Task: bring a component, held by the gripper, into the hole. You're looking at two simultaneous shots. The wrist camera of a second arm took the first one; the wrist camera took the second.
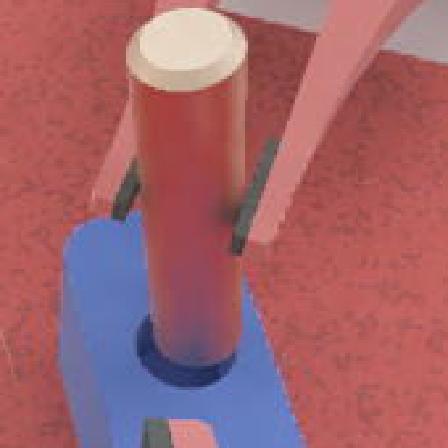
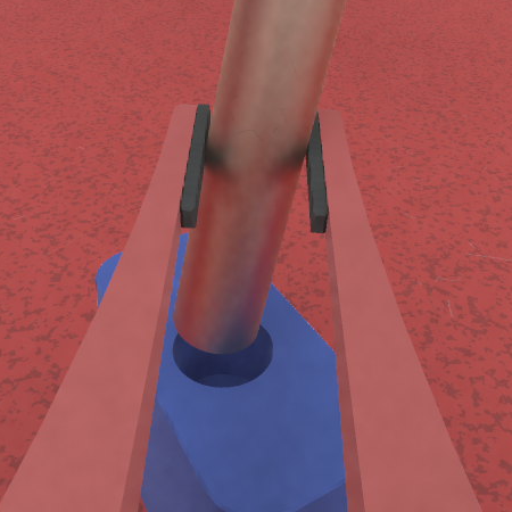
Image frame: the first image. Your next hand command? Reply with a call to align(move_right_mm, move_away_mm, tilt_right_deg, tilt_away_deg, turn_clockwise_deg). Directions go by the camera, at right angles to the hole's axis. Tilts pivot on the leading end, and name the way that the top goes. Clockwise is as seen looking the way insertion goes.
align(-1.8, 0.4, 10, -1, 0)
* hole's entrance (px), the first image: (186, 344)
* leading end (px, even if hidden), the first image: (197, 336)
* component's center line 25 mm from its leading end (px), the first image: (194, 256)
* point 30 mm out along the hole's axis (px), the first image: (208, 256)
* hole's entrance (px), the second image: (223, 347)
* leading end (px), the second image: (214, 328)
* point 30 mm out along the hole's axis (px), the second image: (225, 220)
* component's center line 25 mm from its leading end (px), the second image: (238, 224)
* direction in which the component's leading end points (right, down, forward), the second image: [-0.20, 0.90, 0.39]
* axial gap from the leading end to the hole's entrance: 4.5 mm
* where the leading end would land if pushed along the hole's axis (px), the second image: (214, 345)
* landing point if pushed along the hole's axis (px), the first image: (194, 348)
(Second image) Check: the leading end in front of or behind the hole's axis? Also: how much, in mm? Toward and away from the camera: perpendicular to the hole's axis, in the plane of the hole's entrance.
0.4 mm behind
